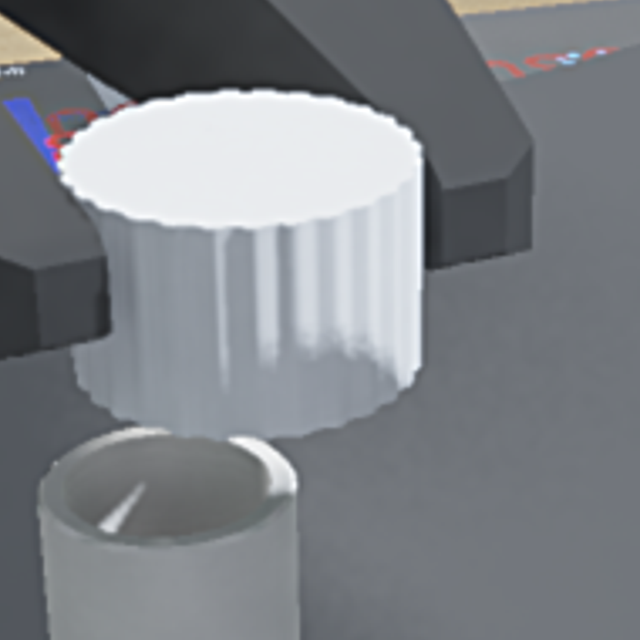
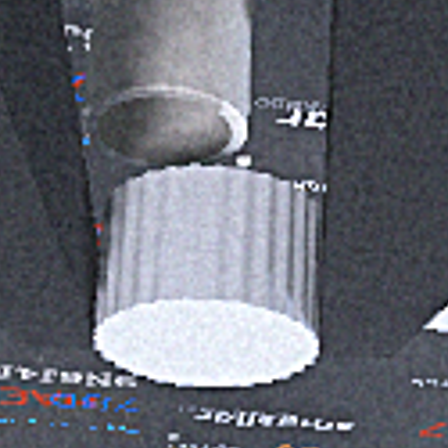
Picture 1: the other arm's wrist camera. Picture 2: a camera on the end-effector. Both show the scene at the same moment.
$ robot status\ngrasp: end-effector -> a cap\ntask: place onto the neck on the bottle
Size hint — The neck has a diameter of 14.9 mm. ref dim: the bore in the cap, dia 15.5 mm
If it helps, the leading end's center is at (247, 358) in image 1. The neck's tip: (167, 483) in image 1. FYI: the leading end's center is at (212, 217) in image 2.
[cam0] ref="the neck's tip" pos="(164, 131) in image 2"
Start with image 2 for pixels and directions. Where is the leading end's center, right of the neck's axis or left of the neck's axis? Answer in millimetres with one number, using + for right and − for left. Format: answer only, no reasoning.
5

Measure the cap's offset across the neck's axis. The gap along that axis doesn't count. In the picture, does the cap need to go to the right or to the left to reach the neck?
It needs to go to the left.

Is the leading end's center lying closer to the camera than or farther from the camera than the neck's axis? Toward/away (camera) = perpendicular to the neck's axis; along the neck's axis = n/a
farther

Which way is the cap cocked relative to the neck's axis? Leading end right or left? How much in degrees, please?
0 deg

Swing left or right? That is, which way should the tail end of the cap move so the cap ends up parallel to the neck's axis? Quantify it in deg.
0 deg
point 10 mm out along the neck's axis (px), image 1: (158, 326)
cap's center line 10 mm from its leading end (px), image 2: (207, 322)
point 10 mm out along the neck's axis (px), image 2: (157, 231)
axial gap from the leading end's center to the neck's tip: 8 mm
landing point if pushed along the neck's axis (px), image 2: (216, 140)
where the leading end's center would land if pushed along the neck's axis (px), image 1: (251, 477)
